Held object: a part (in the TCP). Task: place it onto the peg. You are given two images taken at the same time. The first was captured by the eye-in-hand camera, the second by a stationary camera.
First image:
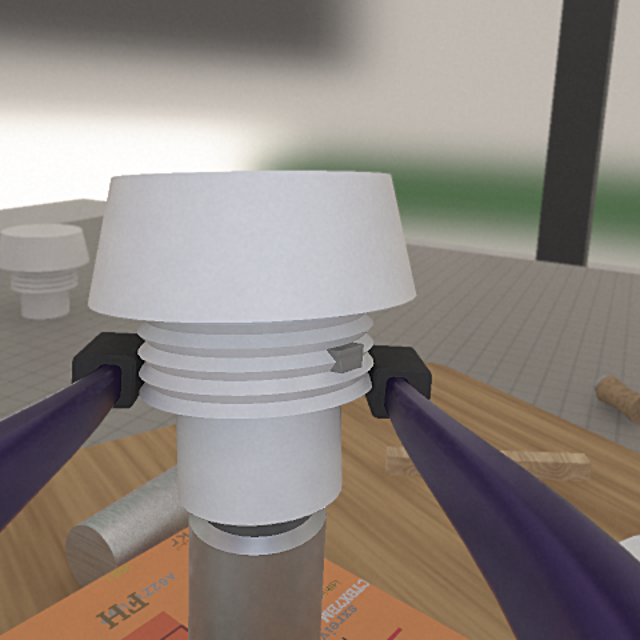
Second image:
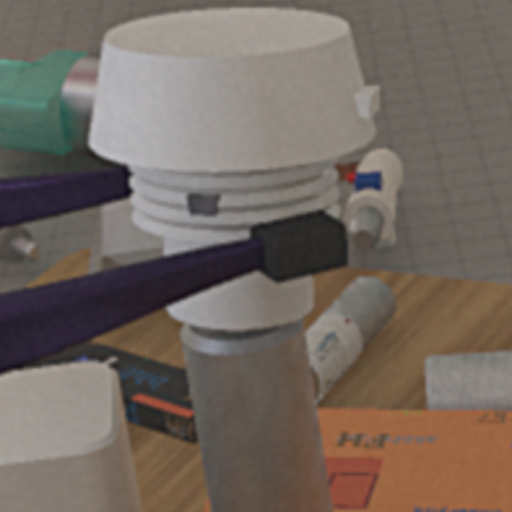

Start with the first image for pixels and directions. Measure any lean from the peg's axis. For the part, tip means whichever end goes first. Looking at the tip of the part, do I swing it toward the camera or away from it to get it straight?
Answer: Away

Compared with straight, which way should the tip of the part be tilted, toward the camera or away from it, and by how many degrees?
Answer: Away from the camera, 8°

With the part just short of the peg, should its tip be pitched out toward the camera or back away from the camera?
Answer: Back away from the camera

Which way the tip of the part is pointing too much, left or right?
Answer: It points too much to the right.

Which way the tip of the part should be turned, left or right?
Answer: It should be turned to the left.

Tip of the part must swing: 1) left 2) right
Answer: 1
